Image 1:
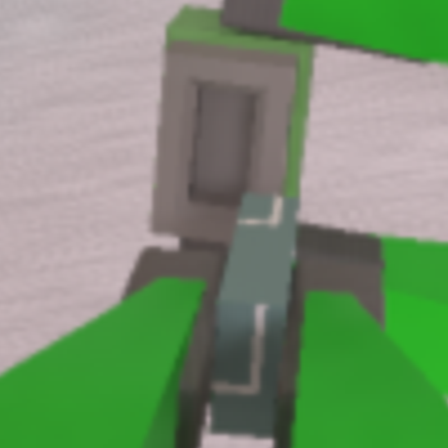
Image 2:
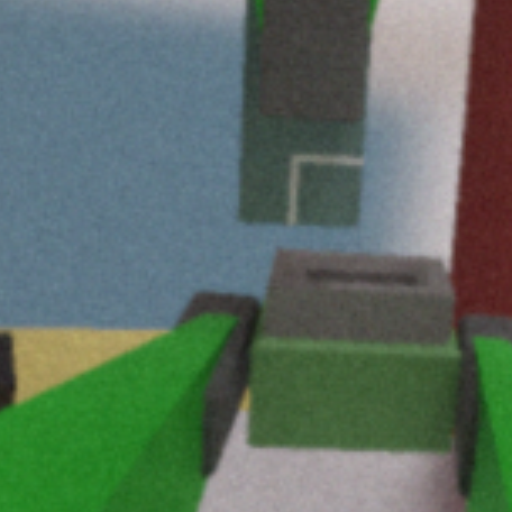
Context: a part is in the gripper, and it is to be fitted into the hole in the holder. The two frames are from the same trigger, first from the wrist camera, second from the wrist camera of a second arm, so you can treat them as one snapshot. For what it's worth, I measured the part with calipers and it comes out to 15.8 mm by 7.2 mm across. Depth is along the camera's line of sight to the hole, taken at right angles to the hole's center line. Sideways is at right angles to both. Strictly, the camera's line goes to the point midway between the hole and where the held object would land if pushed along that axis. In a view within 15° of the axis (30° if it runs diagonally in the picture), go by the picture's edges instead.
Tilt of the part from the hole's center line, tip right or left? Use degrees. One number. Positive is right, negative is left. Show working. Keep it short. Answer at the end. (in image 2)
Tip at (299, 217)
10 mm back along its center line: (303, 145)
If it were straight, that would be at (304, 145)
The difference has a component of 0.7 px left
At about 7.56 px/mm, that's 0.7 / 7.56 = 0.1 mm
Its tail end leans asin(0.1 / 10) = 1° that way, so its tip points right
Final answer: 1

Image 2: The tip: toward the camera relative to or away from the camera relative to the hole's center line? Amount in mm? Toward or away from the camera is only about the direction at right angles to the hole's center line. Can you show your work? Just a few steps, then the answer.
Image 2: tip at (299, 217), hole at (361, 270)
Image 1: tip at (267, 252), hole at (220, 152)
Let g be the gap along the axis, d the offset away from image 2's camera, and s the offset to the right in image 2
s ≈ -9.2 mm
In image 2 it looks 6.6 mm out along the axis: 0.95 g + 0.31 d + 0.01 s = 6.6
In image 1 it looks 11.0 mm across the axis (right is positive): -0.95 d - 0.31 s = 11.0
Solving: g = 9.8 mm, d = -8.6 mm
Final answer: toward, 8.6 mm
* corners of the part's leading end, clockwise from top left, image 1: (244, 192), (300, 197), (290, 309), (235, 305)
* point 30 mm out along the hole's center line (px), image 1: (180, 237)
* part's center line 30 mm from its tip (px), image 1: (247, 367)
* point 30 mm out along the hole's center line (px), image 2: (376, 68)
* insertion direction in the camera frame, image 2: [-0.09, 0.98, 0.20]
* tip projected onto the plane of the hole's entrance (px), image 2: (295, 286)
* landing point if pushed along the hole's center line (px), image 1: (275, 223)
